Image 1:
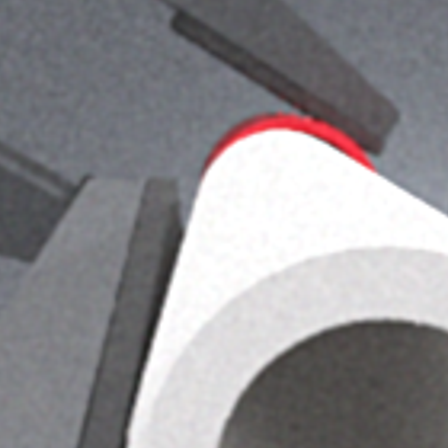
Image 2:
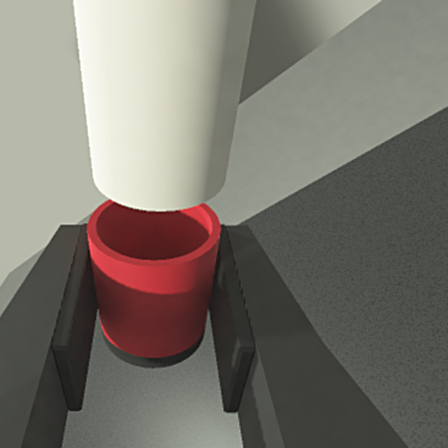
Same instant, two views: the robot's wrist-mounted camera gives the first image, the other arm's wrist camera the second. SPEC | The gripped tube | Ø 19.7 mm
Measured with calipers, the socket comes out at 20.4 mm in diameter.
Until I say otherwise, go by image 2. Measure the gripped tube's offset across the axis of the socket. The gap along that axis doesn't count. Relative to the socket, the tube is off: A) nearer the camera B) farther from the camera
A

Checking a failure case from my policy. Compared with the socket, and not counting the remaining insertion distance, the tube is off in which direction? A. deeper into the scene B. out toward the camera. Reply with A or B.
B

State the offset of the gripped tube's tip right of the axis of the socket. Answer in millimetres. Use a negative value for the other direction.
1

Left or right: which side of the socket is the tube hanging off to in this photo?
right
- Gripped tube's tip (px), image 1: (279, 218)
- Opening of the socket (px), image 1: (294, 213)
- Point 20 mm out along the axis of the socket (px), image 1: (313, 237)
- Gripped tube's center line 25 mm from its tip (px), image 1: (291, 250)
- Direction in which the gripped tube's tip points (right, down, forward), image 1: [-0.06, -0.28, 0.96]
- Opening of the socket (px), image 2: (153, 223)
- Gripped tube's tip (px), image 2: (159, 172)
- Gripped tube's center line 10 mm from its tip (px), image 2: (161, 102)
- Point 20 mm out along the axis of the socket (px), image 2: (154, 103)
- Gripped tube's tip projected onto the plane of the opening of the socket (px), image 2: (158, 233)
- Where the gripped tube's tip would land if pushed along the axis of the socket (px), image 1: (271, 206)
